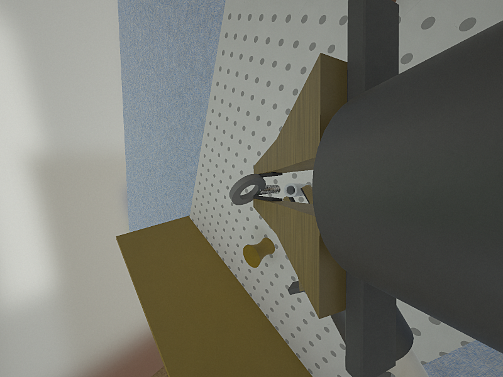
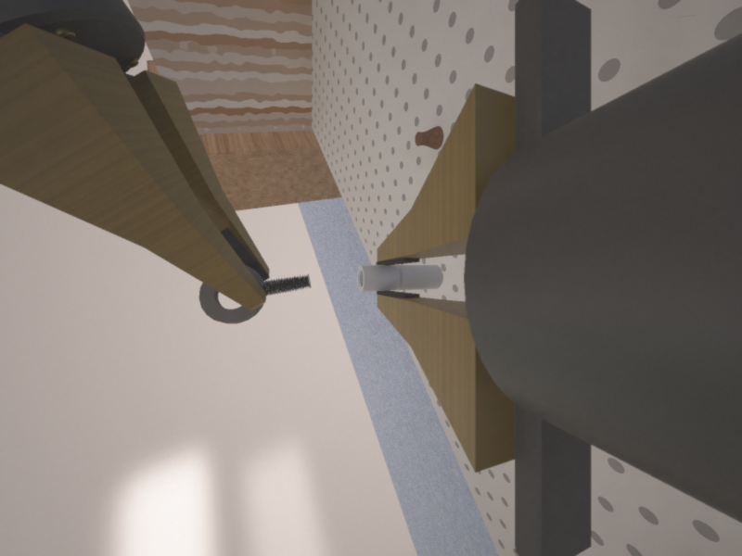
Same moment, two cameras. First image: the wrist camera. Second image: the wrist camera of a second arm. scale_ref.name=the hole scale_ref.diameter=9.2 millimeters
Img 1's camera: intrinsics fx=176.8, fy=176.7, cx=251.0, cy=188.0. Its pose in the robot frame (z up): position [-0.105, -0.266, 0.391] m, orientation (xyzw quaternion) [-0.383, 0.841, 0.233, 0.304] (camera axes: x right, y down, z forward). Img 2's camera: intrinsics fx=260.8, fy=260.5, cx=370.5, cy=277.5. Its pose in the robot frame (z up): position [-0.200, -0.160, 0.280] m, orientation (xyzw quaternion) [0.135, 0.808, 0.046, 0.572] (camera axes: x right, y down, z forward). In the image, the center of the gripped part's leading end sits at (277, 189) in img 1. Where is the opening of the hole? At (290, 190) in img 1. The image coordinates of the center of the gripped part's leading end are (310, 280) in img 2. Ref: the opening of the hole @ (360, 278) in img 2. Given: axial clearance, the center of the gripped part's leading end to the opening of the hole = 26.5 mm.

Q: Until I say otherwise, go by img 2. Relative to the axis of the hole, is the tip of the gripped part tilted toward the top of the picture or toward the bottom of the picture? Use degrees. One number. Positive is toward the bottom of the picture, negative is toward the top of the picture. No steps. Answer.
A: -8

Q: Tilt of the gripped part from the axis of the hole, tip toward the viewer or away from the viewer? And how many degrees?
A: Toward, 5°

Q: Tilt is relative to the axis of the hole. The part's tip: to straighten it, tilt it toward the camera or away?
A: Away, by 5°.

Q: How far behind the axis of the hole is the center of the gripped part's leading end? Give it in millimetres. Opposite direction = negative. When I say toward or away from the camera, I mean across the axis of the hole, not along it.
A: 1
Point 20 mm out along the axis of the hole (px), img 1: (281, 190)
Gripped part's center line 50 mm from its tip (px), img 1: (233, 190)
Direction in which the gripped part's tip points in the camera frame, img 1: [0.71, -0.01, 0.71]
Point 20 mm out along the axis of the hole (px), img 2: (323, 279)
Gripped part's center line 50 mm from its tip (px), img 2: (203, 298)
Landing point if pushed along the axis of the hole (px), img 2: (359, 279)
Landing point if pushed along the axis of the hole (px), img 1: (289, 189)

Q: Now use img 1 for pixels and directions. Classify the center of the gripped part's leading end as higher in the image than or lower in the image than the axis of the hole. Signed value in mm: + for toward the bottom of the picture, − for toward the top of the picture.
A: -1
